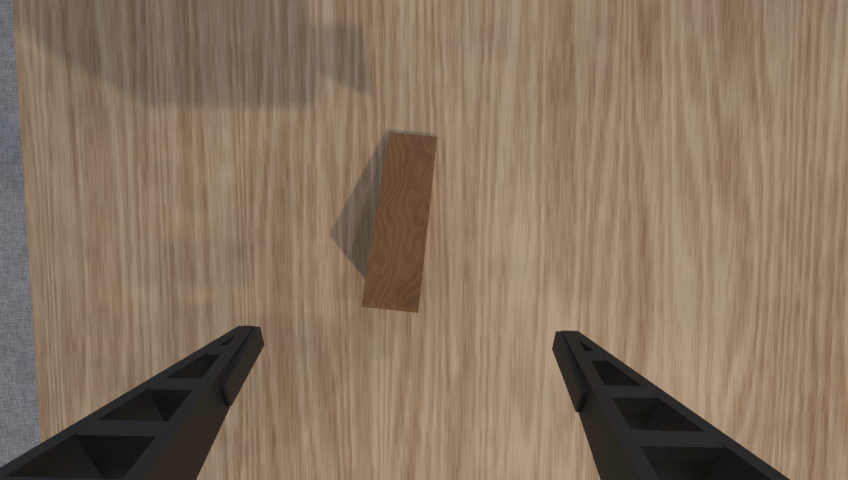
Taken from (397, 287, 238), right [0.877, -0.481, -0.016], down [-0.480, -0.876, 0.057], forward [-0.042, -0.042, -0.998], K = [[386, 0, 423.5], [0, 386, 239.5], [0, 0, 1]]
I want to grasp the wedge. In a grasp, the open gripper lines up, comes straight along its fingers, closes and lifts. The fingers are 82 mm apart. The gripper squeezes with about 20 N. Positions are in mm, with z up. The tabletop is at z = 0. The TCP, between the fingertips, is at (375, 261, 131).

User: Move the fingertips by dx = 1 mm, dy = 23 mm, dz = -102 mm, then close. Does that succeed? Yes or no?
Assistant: Yes

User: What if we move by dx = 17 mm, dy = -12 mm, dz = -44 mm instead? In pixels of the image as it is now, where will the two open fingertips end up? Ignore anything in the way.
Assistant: (363, 307) and (571, 310)

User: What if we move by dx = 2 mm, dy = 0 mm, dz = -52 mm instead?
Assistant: (320, 295) and (517, 298)

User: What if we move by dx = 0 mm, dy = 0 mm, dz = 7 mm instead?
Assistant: (251, 343) and (562, 348)

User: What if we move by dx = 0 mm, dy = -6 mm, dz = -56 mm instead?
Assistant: (326, 307) and (517, 309)

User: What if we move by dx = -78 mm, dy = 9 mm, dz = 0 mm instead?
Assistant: (17, 434) and (297, 439)

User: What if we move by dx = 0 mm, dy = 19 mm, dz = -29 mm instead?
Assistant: (271, 263) and (501, 266)

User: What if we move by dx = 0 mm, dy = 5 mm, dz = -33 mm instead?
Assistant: (295, 295) and (517, 298)
